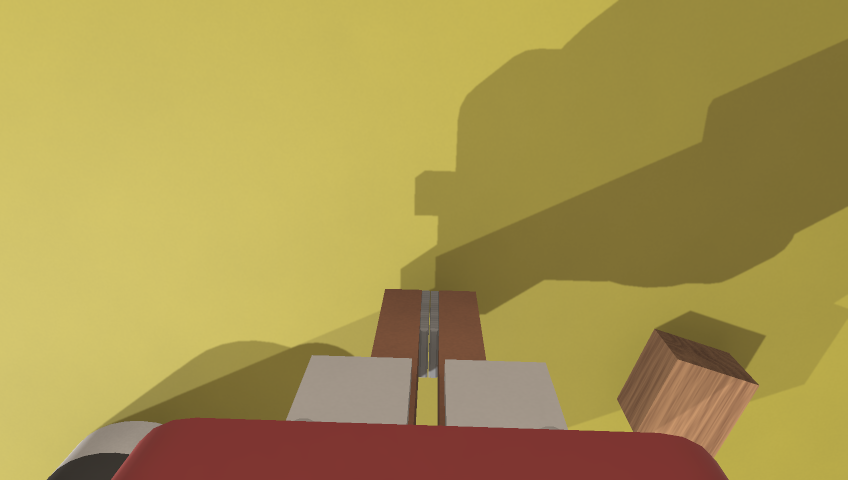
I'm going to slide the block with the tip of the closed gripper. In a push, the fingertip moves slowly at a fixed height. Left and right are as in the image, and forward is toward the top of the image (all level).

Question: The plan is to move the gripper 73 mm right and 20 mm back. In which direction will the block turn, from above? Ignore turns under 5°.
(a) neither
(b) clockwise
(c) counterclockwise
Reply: b
